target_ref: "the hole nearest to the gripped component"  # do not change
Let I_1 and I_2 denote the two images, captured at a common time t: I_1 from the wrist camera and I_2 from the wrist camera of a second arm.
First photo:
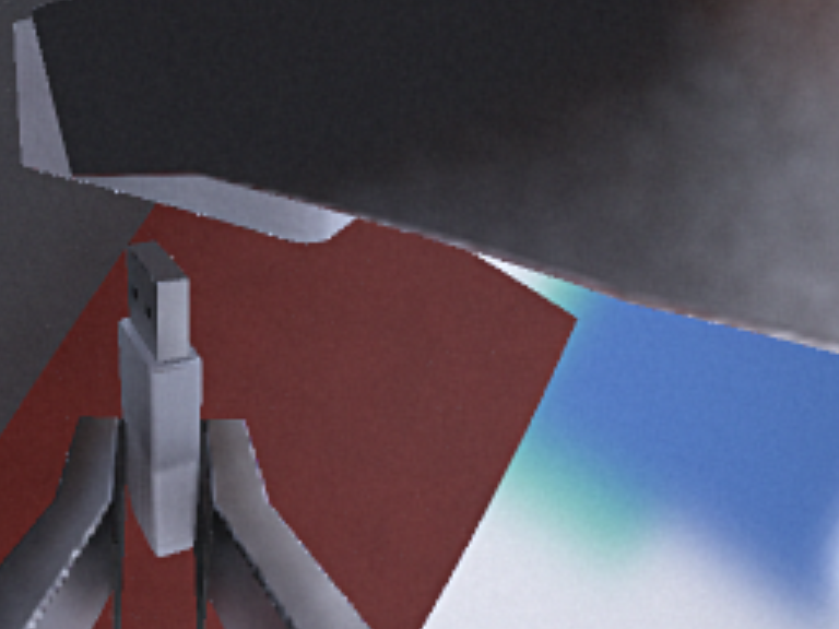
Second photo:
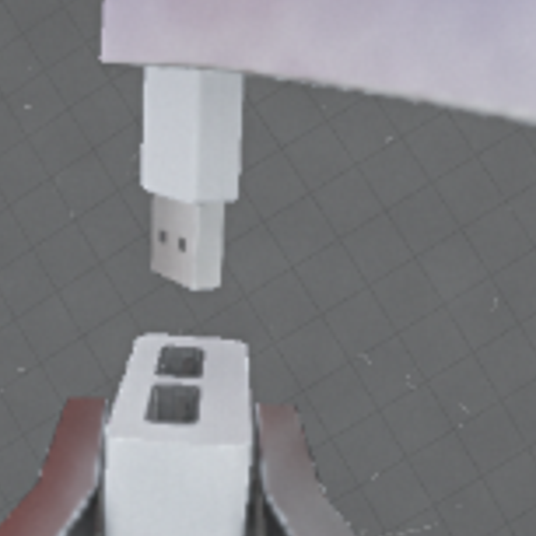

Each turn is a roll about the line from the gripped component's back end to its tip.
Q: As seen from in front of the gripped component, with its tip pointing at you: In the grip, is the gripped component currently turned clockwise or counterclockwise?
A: counterclockwise
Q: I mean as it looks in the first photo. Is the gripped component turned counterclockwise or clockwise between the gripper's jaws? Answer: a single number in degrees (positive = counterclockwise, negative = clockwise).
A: 20.5
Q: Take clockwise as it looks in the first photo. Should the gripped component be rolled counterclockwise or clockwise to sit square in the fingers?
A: clockwise
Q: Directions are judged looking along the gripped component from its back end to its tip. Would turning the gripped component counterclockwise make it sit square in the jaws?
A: yes
